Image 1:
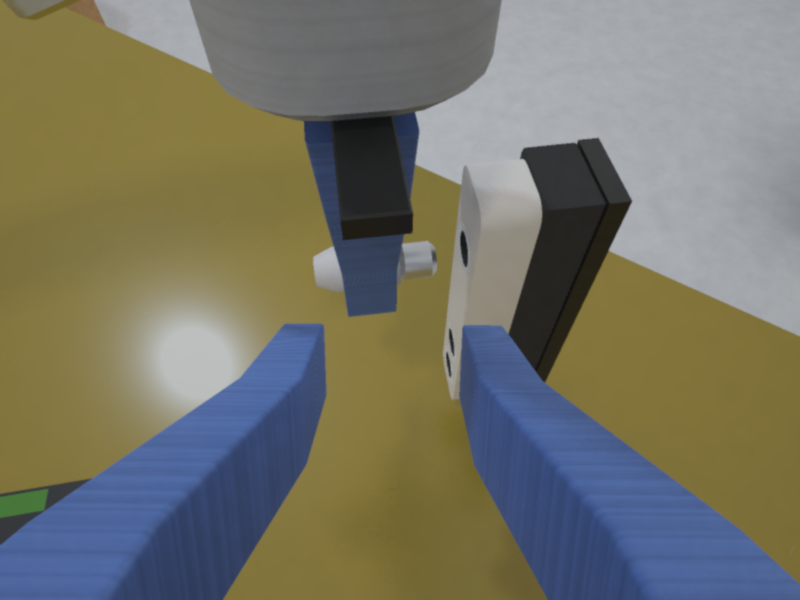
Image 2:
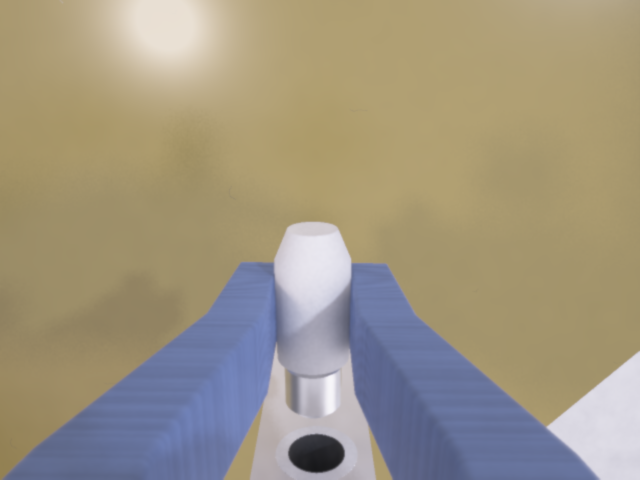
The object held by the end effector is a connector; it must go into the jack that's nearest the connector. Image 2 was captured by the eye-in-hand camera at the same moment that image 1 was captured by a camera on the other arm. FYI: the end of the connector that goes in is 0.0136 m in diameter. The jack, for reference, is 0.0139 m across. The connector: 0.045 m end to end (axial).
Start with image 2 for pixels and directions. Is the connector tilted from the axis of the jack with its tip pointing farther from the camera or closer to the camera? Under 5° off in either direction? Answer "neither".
neither
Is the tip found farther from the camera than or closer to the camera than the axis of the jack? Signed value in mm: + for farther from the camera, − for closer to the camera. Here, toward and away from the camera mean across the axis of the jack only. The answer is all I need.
+2.8
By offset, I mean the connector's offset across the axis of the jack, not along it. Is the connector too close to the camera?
No.
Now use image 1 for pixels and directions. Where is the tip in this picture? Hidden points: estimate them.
(434, 258)
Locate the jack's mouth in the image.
(464, 248)
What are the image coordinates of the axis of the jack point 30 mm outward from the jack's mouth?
(384, 258)
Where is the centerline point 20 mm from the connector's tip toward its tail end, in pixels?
(381, 264)
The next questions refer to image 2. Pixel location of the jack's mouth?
(316, 452)
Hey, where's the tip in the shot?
(313, 405)
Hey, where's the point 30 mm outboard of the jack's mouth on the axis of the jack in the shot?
(317, 341)
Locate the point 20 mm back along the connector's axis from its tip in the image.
(313, 331)
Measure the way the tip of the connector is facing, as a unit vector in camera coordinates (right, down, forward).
[0.00, 0.95, 0.31]
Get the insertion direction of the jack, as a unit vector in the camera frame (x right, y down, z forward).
[-0.01, 0.96, 0.28]
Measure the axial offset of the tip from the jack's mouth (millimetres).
11.2
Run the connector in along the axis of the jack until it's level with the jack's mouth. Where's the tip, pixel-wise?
(313, 444)
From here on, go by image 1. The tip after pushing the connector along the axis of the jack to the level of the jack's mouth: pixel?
(463, 255)
